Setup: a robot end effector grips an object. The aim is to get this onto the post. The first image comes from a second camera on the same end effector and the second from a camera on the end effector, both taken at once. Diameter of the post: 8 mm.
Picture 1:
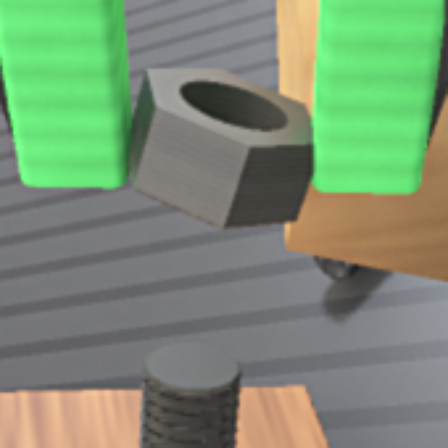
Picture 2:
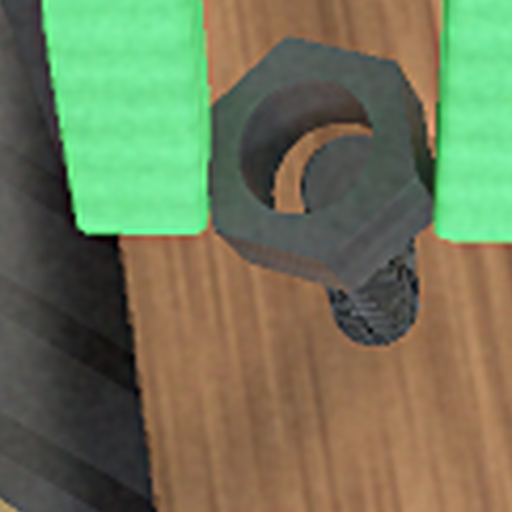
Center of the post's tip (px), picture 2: (354, 183)
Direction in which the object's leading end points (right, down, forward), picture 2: [0.32, 0.21, 0.92]
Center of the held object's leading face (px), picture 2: (336, 186)

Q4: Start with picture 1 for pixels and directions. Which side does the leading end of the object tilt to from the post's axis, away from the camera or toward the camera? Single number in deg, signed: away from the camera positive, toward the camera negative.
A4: 1
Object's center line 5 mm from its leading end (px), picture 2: (313, 157)
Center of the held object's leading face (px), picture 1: (208, 186)
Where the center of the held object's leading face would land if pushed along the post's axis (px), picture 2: (349, 250)
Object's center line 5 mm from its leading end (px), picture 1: (227, 127)

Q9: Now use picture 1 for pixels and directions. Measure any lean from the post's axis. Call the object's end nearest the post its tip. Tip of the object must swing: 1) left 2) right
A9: 2

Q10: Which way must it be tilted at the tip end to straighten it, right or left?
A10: right
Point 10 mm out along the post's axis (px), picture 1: (200, 249)
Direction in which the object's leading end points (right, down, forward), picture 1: [-0.27, 0.82, 0.50]
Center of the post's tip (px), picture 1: (192, 365)
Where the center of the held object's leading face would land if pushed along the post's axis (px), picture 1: (198, 335)
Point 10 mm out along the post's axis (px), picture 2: (345, 130)

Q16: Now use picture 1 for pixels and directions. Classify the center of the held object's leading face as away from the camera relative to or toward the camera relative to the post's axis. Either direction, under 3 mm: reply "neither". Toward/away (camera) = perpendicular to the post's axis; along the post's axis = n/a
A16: Away

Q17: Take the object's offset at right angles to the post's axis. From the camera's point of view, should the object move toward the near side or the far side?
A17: Toward the near side.
